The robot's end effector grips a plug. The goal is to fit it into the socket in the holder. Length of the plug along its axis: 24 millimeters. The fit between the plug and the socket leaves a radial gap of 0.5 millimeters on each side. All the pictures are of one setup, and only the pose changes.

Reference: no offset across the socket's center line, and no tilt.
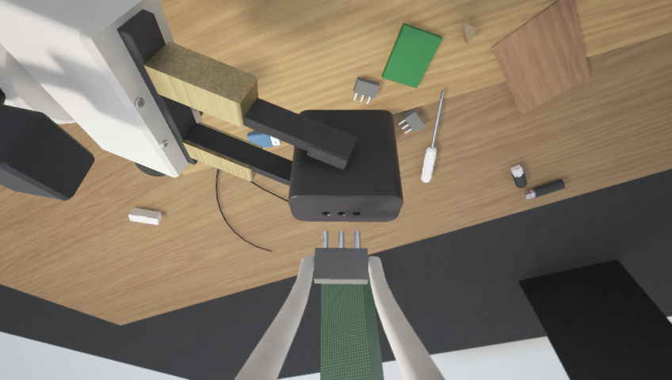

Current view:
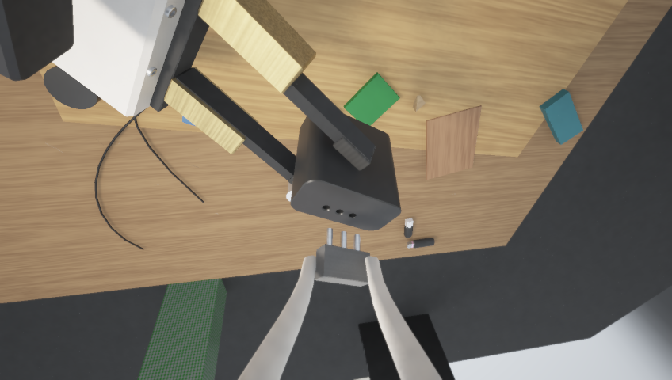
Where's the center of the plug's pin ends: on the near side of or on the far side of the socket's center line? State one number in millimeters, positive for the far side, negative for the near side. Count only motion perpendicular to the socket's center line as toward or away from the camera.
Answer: 0

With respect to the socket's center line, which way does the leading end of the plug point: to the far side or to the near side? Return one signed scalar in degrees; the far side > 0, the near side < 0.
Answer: -6

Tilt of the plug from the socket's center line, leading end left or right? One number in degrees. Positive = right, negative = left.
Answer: 1

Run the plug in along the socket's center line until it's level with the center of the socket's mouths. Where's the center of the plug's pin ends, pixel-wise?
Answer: (343, 211)

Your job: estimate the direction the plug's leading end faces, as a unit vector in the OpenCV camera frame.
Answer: [0.02, -0.86, 0.51]

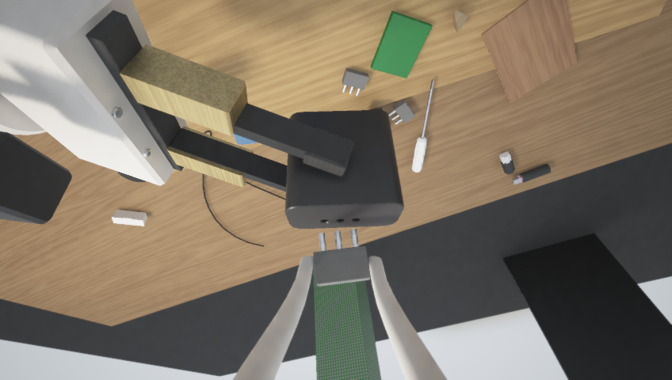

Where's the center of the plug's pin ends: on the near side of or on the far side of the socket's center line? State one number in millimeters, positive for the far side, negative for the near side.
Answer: 0

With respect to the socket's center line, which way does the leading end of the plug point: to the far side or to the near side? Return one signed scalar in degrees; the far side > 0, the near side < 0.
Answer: -4

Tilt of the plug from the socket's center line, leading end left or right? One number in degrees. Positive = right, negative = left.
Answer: -4

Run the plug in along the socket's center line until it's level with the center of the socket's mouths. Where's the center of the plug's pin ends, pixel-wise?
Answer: (336, 221)

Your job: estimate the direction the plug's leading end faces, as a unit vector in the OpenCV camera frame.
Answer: [-0.11, -0.91, 0.40]

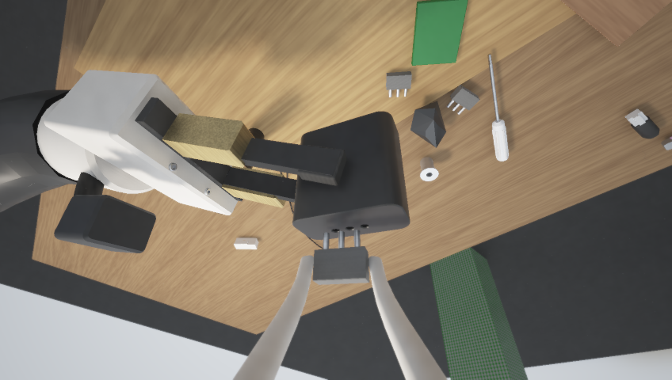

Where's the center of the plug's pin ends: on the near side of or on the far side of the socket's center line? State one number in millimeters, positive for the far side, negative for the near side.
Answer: -2

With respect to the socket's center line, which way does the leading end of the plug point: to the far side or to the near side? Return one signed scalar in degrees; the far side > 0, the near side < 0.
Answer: 0

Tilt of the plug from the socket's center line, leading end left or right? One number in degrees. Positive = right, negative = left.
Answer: 0

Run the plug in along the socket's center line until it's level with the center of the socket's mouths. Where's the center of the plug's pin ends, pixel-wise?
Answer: (341, 227)

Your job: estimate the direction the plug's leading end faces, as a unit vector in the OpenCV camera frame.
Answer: [0.02, -0.86, 0.51]

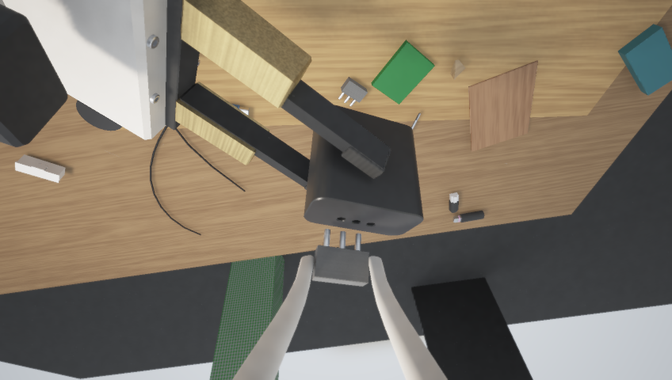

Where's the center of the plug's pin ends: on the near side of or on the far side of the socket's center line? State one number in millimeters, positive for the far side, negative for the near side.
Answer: 2

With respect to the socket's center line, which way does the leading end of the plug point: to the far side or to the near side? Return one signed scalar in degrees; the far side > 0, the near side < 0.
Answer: -1

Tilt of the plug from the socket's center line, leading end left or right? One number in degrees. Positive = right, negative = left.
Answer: 2

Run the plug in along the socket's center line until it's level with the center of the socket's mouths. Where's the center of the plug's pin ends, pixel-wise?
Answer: (343, 223)

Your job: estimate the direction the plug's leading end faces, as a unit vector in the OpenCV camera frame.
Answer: [0.07, -0.87, 0.48]

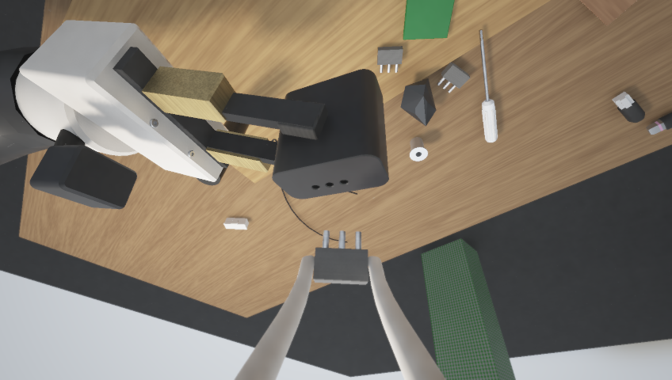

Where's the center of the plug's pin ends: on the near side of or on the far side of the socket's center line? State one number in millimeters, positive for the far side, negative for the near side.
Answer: 8

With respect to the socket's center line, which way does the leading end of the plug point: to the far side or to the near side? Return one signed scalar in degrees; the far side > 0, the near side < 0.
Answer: -2

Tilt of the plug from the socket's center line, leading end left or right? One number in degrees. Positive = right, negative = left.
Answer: 1

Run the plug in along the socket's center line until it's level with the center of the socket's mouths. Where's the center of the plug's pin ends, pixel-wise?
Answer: (343, 192)

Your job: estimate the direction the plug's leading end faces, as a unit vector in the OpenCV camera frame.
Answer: [0.04, -0.89, 0.45]
